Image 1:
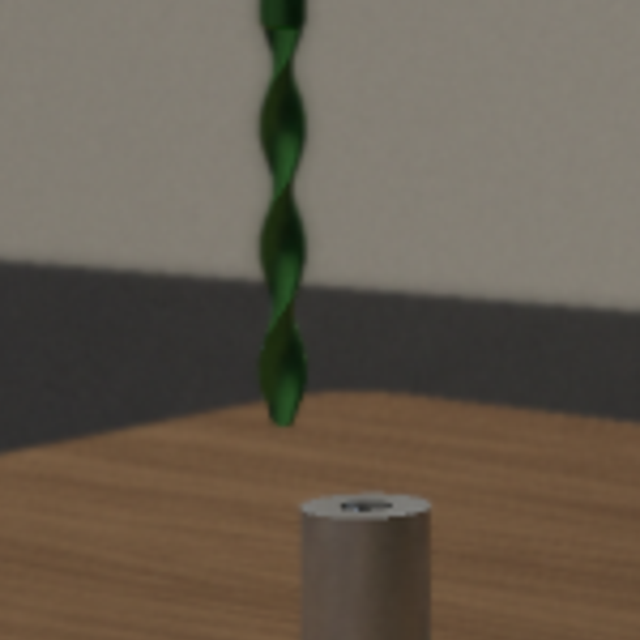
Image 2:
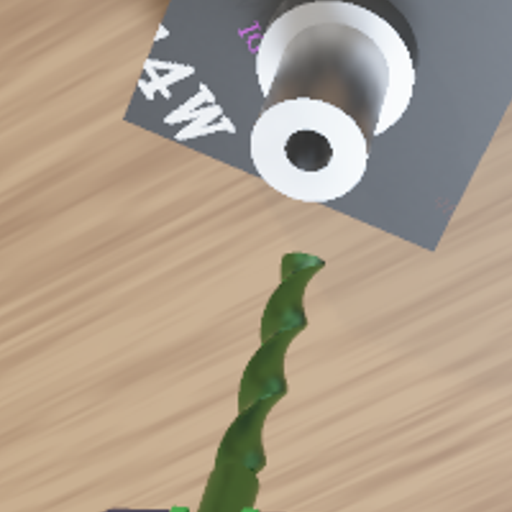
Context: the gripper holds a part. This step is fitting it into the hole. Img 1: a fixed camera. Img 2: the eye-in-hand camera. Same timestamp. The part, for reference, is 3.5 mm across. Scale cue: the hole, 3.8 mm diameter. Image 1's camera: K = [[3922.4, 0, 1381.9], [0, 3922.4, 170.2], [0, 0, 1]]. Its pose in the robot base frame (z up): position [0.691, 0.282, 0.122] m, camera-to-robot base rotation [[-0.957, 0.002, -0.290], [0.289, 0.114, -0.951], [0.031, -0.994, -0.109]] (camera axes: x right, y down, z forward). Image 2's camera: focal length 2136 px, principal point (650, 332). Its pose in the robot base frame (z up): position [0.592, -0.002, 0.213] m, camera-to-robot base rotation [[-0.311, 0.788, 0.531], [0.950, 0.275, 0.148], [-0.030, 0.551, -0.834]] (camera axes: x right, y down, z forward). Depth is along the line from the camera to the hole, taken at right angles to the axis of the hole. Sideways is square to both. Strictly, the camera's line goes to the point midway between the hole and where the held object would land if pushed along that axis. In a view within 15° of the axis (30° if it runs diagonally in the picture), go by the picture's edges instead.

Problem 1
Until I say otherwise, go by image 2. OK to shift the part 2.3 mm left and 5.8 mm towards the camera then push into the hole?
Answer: Yes. It's already straight, so go ahead.
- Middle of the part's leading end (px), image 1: (282, 422)
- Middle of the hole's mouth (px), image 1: (365, 505)
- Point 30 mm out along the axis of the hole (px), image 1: (367, 93)
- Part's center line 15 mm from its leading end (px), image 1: (282, 214)
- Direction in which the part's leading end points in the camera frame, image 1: [-0.03, 0.99, 0.11]
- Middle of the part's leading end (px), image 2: (303, 261)
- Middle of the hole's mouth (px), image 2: (308, 150)
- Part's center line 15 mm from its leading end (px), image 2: (269, 369)
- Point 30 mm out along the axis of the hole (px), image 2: (236, 363)
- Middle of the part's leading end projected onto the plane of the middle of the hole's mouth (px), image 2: (317, 218)
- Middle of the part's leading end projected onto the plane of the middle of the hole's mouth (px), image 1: (282, 513)
